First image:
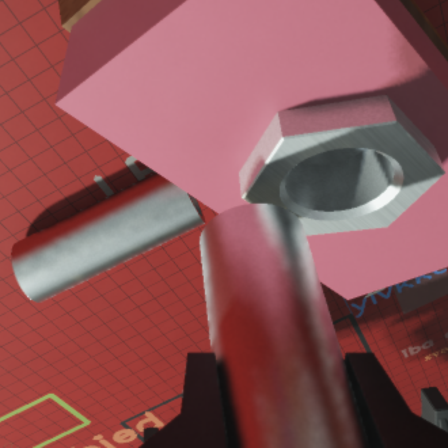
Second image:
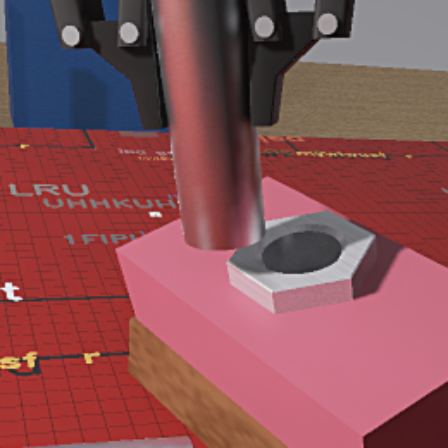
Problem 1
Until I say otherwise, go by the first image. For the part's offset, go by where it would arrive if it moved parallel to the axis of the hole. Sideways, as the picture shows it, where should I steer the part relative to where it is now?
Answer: Further right
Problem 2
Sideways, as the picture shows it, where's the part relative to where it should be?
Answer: Too far left
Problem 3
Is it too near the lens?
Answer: No
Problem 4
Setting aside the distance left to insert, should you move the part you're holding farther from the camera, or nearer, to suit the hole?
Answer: Nearer
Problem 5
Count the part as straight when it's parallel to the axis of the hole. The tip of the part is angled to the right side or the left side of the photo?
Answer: It is angled to the left side.
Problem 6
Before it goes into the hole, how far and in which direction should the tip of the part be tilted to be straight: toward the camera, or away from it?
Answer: 7° toward the camera
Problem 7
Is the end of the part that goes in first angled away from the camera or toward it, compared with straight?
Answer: away
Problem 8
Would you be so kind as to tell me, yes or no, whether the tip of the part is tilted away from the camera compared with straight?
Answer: Yes
